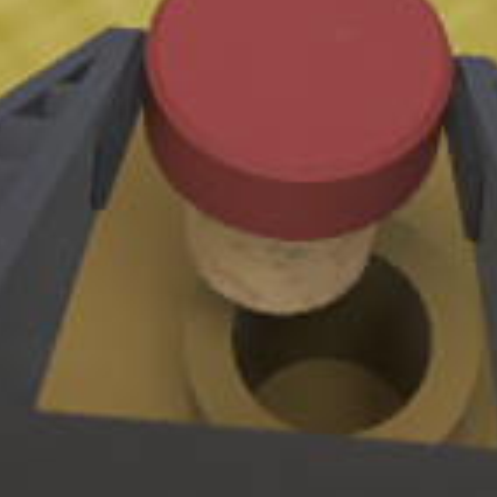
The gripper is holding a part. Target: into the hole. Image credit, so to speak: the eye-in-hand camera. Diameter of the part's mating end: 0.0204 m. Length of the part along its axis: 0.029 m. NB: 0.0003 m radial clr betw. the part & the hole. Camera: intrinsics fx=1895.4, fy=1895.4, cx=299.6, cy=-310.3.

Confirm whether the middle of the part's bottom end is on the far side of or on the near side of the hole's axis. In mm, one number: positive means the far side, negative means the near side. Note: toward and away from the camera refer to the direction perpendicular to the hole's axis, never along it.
5.5
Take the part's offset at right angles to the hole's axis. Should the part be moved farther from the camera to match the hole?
No
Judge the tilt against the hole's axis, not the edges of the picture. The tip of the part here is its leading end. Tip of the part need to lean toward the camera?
No
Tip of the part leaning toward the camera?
Yes
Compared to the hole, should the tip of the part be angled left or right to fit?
Right.
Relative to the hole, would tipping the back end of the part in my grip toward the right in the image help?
No
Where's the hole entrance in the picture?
(332, 336)
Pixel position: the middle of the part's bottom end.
(279, 230)
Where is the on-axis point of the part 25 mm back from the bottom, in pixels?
(297, 73)
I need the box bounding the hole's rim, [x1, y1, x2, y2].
[231, 243, 431, 435]
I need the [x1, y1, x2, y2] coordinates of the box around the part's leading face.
[187, 154, 370, 312]
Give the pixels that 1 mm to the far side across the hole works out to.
9.2
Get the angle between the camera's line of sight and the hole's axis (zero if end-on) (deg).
25°
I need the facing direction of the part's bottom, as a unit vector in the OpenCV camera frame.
[-0.07, 0.77, 0.64]
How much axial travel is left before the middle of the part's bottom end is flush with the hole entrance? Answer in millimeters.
11.7 mm
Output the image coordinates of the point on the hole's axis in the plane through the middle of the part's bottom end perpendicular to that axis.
(334, 282)
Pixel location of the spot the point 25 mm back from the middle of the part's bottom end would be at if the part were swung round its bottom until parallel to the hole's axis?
(280, 97)
